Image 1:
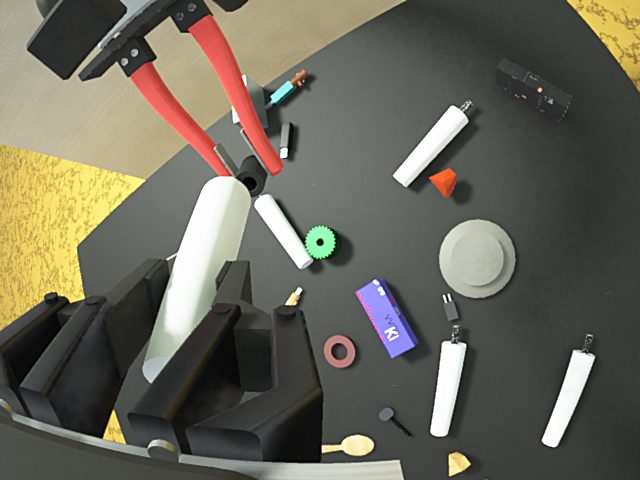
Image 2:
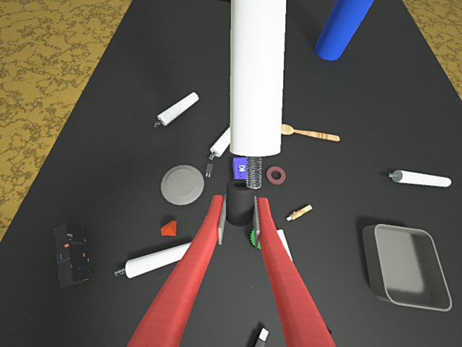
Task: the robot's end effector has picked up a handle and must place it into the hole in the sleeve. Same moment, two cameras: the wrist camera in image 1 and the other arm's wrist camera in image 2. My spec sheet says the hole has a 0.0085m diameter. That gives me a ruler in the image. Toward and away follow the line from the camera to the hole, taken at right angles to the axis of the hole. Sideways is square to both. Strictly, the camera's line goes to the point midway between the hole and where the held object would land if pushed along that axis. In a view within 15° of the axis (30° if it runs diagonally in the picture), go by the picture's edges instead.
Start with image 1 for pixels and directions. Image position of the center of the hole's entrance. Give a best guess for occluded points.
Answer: [248, 184]

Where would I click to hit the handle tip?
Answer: [231, 183]

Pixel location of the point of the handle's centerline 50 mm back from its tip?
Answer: [214, 234]

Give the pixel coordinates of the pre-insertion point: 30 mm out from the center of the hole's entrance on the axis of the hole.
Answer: [238, 211]

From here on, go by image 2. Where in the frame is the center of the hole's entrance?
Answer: [240, 184]

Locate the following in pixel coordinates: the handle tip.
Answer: [253, 185]

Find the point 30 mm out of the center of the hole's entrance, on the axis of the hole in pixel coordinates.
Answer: [243, 130]

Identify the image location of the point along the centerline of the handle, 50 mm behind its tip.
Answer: [256, 81]

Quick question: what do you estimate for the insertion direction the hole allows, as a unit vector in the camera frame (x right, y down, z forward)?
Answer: [-0.02, 0.93, 0.35]

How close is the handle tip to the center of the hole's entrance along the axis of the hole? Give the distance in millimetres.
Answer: 2.1 mm

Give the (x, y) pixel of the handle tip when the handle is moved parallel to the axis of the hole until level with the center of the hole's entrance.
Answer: [253, 189]

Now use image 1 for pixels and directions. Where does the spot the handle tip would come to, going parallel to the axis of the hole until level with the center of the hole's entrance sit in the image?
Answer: [232, 181]

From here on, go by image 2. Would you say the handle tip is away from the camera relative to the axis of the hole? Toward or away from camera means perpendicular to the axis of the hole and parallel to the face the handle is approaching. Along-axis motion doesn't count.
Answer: no

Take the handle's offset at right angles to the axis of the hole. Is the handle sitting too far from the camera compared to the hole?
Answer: No

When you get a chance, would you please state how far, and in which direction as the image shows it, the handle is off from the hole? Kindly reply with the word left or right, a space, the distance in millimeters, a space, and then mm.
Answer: right 7.1 mm

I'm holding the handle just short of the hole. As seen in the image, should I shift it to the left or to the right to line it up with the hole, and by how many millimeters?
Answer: To the left, 7.1 mm

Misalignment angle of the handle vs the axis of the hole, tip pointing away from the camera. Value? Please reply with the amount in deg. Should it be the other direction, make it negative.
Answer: -1

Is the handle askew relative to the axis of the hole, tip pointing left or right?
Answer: right

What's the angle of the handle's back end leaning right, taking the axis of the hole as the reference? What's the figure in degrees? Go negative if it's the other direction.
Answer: -3
